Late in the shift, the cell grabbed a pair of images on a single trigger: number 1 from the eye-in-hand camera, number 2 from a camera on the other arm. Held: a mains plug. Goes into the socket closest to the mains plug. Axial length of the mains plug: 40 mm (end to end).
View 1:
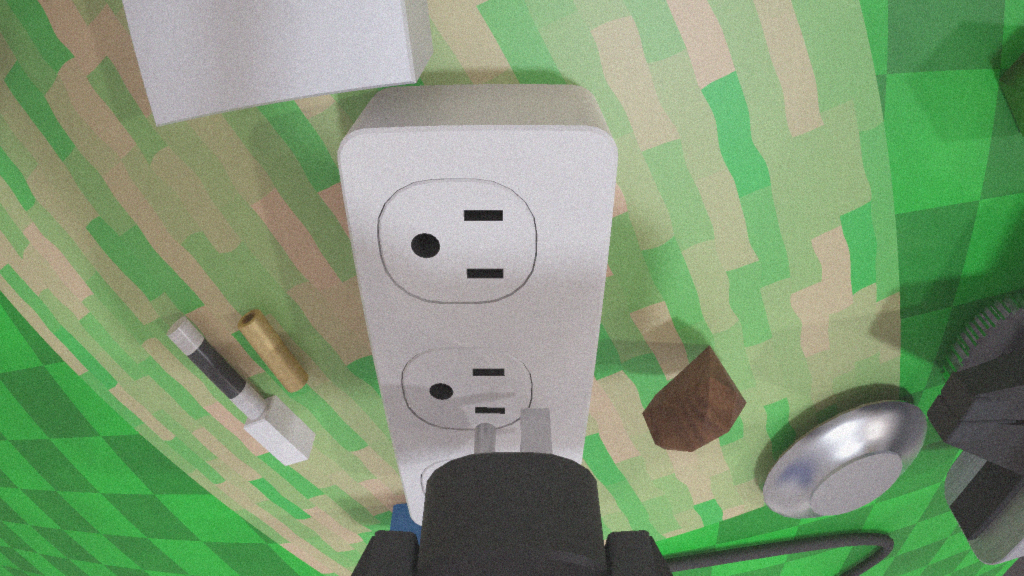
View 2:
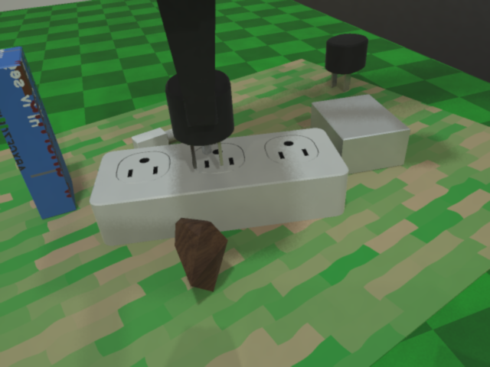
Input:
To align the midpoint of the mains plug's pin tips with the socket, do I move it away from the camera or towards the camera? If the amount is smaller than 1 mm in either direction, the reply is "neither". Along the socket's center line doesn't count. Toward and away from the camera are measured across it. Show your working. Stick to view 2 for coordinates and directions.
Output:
View 2: leading end at (207,158), socket at (218,157)
View 1: leading end at (511,427), socket at (466,391)
Let g be the gap along the axis, d the offset away from view 2's camera, and s the offset to the right in view 2
s ≈ -5.4 mm
In view 2 it looks -0.1 mm out along the axis: 0.85 g + 0.52 d + 0.01 s = -0.1
In view 1 it looks 10.6 mm across the axis (right is positive): -0.99 d - 0.1 s = 10.6
Solving: g = 6.2 mm, d = -10.2 mm
Answer: Away
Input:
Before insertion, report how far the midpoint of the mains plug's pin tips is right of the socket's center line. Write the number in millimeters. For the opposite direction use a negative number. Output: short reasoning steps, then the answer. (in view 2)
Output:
Leading end at (207,158), socket at (218,157)
Gap along the axis ≈ 6.1 mm
Pushed straight in, it lands at (209,169)
Its miss has a component of 10.5 px left
Scale that way ≈ 1.94 px/mm
Offset = 10.5 / 1.94 = 5.4 mm
Answer: -5.4
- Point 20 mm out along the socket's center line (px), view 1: (461,462)
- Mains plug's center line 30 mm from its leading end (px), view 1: (511,544)
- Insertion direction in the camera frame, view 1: [0.00, -0.59, 0.81]
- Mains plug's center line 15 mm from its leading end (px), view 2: (204,132)
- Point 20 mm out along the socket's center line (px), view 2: (214,123)
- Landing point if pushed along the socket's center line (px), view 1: (511,407)
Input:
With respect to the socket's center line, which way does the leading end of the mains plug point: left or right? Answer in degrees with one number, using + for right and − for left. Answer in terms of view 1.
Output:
0
